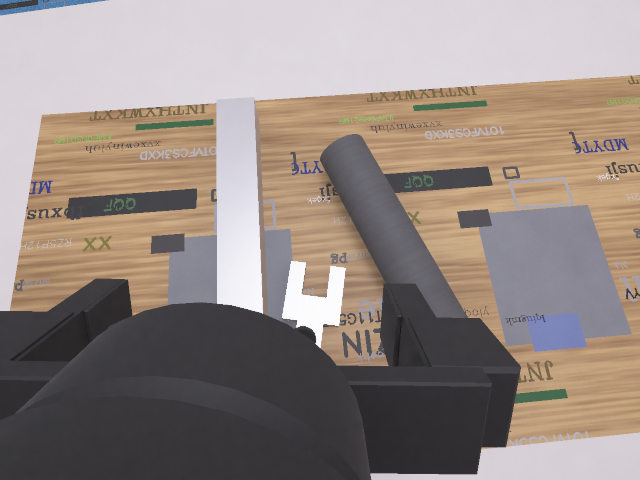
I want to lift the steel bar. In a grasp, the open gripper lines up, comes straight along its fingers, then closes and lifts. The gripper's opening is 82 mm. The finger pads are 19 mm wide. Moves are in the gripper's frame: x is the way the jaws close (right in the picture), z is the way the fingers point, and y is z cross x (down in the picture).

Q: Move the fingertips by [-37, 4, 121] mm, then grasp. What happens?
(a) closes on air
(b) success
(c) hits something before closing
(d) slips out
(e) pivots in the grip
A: b

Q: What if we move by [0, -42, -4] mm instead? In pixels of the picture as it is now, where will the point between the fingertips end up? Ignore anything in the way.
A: [251, 181]

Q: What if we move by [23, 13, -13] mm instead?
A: [328, 365]
